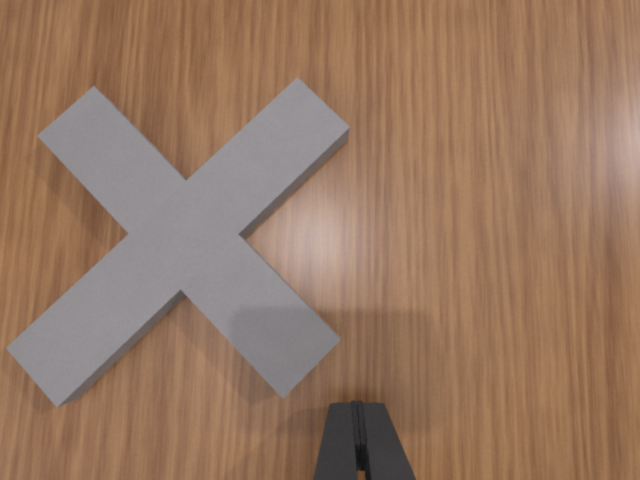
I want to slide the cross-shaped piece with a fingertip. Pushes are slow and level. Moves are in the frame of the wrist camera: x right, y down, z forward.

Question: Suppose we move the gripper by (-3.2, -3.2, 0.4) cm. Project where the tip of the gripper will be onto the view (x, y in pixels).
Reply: (258, 311)

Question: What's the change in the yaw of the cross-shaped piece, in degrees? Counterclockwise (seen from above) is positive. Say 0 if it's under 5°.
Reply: 0
